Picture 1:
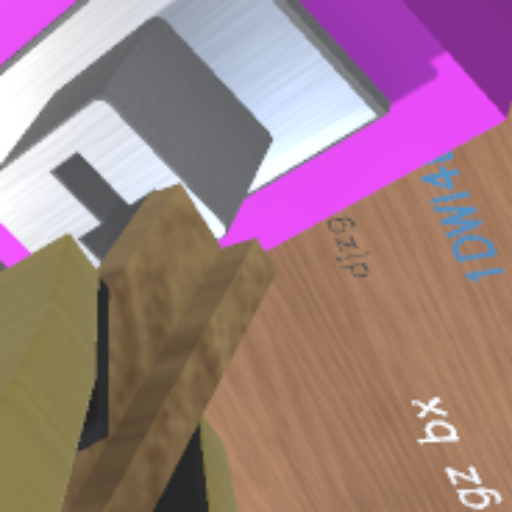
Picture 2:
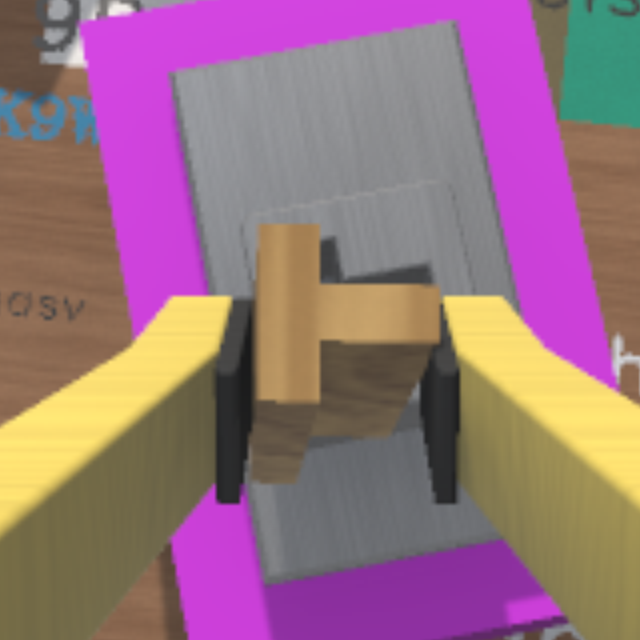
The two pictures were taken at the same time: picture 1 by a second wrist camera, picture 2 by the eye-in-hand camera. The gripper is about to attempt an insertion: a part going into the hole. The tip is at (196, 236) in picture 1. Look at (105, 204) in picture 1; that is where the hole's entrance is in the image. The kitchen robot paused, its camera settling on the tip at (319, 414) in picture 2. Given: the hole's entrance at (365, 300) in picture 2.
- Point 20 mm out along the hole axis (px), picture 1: (50, 294)
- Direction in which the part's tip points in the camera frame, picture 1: [0.44, -0.51, 0.74]
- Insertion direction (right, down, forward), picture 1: [0.40, -0.55, 0.73]
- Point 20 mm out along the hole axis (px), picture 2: (369, 259)
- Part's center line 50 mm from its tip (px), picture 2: (348, 315)
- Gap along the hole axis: 7 mm
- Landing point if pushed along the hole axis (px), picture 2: (319, 424)
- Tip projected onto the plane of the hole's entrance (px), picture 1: (212, 205)
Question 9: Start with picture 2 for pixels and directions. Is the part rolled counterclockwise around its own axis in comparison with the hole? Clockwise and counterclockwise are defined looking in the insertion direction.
No
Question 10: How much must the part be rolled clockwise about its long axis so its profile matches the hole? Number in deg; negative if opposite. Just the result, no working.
-11
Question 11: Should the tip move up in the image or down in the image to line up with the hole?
Up
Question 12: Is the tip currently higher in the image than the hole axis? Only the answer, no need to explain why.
No
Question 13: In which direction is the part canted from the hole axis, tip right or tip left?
Left
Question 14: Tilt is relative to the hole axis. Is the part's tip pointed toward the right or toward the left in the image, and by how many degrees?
Toward the left, 3°
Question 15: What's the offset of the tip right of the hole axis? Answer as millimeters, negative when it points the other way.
-6
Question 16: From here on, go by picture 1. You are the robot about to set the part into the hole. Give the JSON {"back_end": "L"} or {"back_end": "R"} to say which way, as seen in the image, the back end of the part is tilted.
{"back_end": "L"}
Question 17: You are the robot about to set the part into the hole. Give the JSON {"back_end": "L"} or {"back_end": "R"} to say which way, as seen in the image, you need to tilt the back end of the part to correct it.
{"back_end": "R"}
